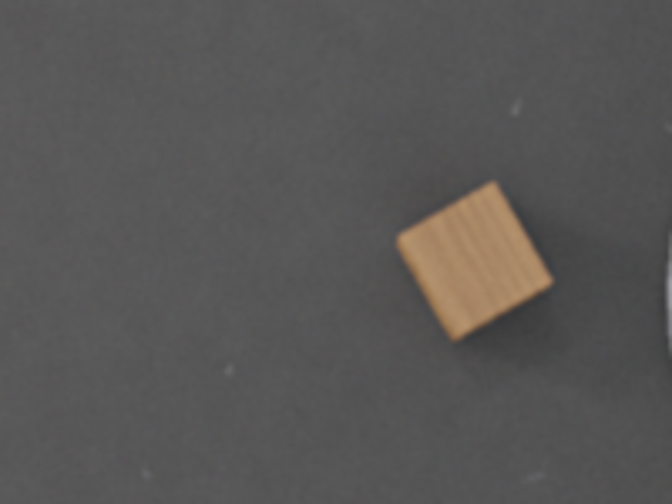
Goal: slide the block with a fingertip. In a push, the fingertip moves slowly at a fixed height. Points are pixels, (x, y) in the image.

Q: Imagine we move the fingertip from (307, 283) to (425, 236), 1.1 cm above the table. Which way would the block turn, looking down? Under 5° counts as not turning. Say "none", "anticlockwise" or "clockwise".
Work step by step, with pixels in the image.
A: In the image, it goes mostly right.
The center of mass is at (473, 263).
The push's line passes above the center of mass.
Pushing right, above the center of mass, turns it clockwise.
Answer: clockwise
